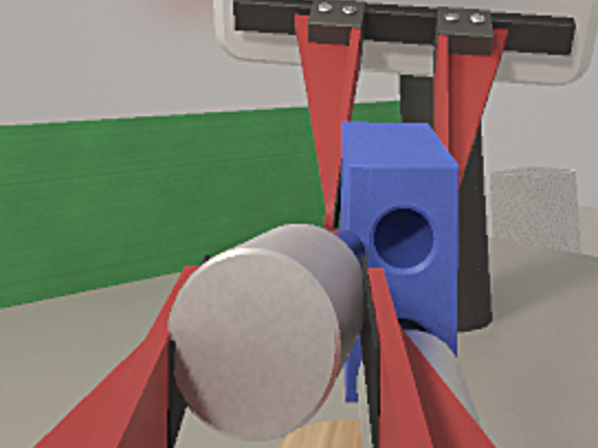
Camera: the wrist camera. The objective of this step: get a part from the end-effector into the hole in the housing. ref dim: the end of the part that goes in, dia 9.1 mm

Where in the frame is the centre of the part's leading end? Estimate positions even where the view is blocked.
[341, 254]

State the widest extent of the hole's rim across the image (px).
61 px

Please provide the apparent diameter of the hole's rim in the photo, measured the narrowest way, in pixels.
60 px

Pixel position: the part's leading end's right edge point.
[365, 250]

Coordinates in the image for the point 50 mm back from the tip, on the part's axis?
[281, 313]

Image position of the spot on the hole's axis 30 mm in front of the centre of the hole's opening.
[425, 307]

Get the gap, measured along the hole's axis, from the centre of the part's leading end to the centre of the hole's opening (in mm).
6 mm

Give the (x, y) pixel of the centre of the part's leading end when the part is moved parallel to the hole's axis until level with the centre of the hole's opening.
[340, 244]

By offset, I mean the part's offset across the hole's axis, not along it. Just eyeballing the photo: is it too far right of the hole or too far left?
It's too far left.

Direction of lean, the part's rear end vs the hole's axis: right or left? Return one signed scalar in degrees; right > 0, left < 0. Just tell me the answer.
-7

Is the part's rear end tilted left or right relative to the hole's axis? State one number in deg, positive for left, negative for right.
7

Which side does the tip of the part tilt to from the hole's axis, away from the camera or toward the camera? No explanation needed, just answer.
Away

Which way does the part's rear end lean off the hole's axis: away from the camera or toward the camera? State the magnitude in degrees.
Toward, 14°
